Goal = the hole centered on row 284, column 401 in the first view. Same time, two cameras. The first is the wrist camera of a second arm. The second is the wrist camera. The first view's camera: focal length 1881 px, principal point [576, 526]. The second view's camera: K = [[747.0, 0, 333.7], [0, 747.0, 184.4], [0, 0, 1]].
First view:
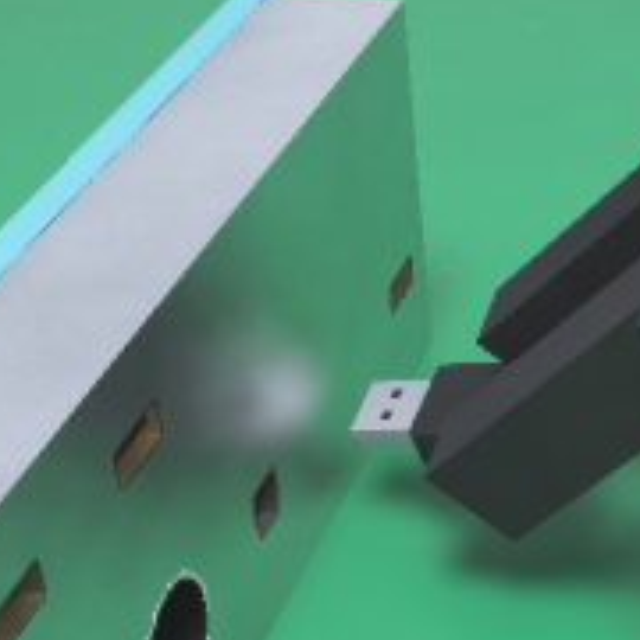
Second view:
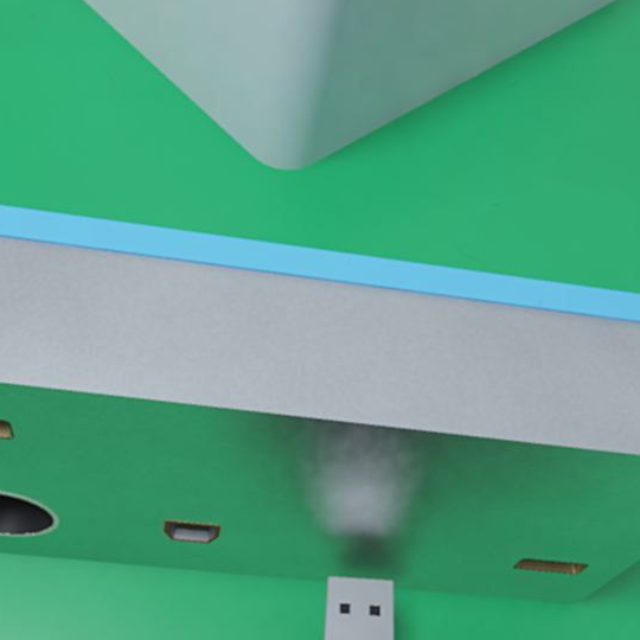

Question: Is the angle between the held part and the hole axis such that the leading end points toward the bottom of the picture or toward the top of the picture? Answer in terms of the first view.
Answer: Down
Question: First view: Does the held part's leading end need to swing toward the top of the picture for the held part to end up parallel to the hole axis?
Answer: Yes
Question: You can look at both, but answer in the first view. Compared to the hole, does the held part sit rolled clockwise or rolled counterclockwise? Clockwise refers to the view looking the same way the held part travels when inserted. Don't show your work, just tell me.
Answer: Counterclockwise
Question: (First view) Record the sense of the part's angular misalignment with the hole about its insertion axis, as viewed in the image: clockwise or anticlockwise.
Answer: anticlockwise
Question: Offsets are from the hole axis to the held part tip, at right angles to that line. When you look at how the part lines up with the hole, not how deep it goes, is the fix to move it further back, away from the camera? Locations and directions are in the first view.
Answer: Yes
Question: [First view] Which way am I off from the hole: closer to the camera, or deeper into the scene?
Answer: Closer to the camera.
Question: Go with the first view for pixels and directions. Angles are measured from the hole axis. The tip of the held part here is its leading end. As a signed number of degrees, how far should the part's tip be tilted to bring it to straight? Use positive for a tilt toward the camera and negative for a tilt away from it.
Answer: +9.2°
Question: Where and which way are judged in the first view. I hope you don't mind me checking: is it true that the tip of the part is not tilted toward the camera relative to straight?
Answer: Yes
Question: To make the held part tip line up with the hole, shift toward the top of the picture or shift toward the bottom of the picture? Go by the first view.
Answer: Up
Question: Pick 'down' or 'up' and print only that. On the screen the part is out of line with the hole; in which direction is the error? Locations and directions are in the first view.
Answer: down
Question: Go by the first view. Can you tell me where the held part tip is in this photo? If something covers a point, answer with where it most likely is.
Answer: [365, 414]
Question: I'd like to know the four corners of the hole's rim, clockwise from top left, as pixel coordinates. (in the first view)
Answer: [410, 254], [412, 279], [391, 314], [389, 289]
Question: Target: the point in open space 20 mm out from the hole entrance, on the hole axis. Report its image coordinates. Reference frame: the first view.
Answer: [507, 295]
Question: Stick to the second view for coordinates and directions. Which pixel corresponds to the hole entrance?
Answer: [550, 566]
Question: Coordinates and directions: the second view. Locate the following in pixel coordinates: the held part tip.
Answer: [360, 584]
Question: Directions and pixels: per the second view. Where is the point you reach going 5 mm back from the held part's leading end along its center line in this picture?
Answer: [359, 612]
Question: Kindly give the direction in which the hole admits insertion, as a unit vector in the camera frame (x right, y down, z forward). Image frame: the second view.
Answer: [0.03, -0.71, 0.70]
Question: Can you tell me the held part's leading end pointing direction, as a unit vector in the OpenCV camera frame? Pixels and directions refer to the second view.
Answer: [0.06, -0.56, 0.83]
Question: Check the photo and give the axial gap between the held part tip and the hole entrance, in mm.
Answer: 5
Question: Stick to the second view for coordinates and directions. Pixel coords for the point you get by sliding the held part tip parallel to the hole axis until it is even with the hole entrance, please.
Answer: [360, 555]
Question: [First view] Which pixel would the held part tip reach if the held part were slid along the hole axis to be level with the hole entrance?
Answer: [337, 411]
